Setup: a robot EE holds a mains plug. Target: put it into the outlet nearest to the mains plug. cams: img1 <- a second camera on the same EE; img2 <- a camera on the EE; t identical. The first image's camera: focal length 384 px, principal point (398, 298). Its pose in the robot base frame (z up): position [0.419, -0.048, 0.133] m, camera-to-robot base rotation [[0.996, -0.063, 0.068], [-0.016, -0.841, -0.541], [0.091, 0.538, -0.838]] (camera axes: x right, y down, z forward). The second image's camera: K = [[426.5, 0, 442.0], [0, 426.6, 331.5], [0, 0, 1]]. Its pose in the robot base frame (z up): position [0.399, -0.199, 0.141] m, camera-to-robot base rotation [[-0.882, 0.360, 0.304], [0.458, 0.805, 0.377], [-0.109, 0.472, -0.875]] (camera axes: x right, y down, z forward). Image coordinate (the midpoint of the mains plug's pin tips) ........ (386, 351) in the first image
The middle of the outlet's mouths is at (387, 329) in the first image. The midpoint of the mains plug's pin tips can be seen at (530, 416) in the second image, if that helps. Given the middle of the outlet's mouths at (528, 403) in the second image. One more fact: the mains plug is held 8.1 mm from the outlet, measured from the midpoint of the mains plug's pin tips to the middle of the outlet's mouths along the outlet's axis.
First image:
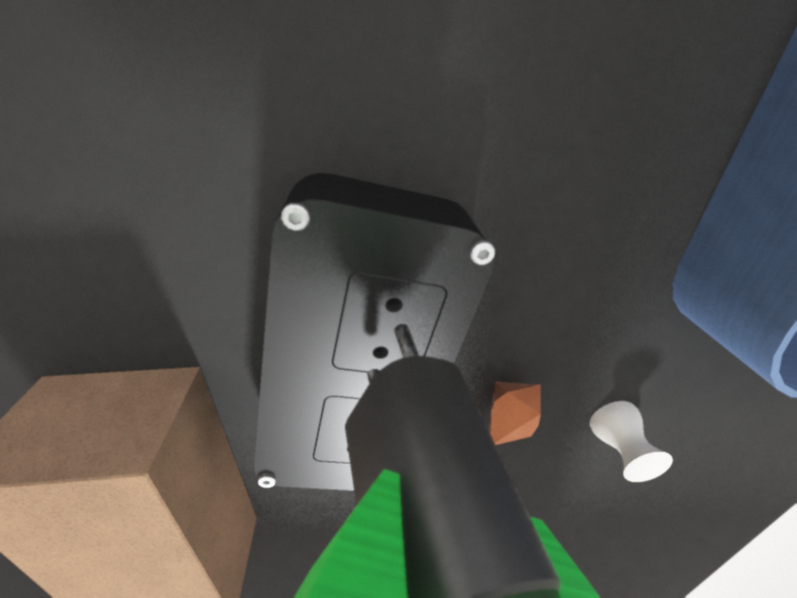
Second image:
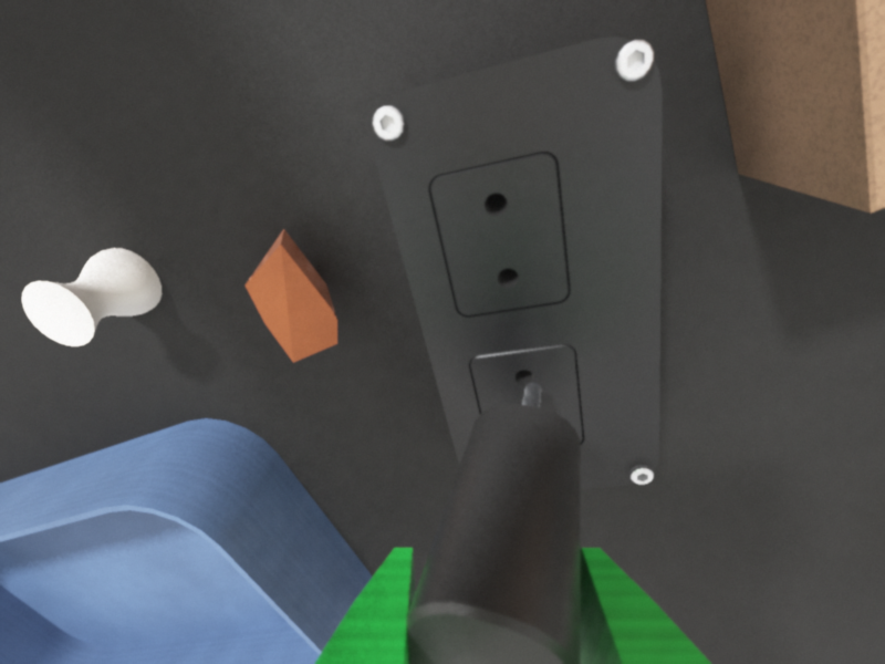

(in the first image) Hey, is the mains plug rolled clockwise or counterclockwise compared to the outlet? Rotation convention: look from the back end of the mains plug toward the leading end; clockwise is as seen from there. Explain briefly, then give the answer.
Across its leading end, its midline runs from (380, 349) to (392, 352)
Matched to the outlet, that would run from (380, 351) to (393, 351)
So it's rolled about 13° clockwise
So: clockwise
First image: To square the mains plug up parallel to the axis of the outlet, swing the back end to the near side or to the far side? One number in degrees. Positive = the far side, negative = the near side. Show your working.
If it were straight, the mains plug would be seen about 40° from end-on
It's seen about 47° from end-on
Its back end leans 47 - 40 = 7° to the far side, so its leading end points to the near side
So: -7
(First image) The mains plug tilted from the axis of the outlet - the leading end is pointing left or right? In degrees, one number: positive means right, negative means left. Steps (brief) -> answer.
Leading end at (386, 351)
50 mm back along its center line: (438, 526)
If it were straight, that would be at (403, 520)
The difference has a component of 34.8 px right
At about 5.07 px/mm, that's 34.8 / 5.07 = 6.9 mm
Its back end leans asin(6.9 / 50) = 8° that way, so its leading end points left
So: -8
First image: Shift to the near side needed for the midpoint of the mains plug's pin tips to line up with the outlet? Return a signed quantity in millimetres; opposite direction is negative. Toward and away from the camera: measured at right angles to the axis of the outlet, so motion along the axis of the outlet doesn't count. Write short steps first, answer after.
The first image: leading end at (386, 351), outlet at (387, 329)
The second image: leading end at (530, 416), outlet at (528, 403)
Let g be the gap along the axis, d the offset away from the first image's camera, and s the offset to the right in the first image
s ≈ -0.8 mm
In the first image it looks 6.3 mm out along the axis: 0.61 g + 0.79 d = 6.3
In the second image it looks 3.4 mm out along the axis: 0.61 g - 0.74 d + 0.27 s = 3.4
Solving: g = 8.1 mm, d = 1.8 mm
So: +1.8
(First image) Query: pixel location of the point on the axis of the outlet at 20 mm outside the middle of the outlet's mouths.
(391, 374)
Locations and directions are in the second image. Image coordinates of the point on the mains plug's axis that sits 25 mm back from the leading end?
(519, 481)
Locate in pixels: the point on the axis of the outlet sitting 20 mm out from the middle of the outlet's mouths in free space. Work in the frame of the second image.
(533, 451)
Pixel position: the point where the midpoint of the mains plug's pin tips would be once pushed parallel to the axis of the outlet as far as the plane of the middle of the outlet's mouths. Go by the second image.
(528, 398)
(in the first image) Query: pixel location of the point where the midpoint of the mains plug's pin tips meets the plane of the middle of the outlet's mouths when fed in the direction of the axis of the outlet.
(385, 334)
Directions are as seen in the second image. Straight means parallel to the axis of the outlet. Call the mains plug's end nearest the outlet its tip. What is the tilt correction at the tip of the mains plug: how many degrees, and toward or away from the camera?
3° toward the camera
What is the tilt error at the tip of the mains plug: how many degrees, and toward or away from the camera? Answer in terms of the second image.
3° away from the camera
